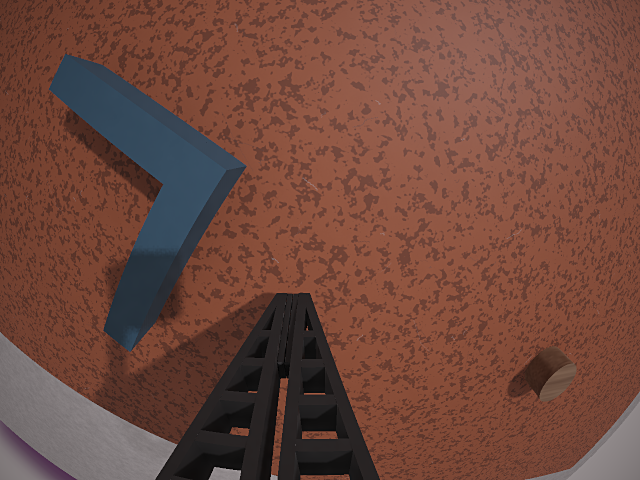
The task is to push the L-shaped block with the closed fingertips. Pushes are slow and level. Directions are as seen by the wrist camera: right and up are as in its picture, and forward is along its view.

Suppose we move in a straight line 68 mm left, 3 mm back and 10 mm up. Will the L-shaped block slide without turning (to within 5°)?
No.
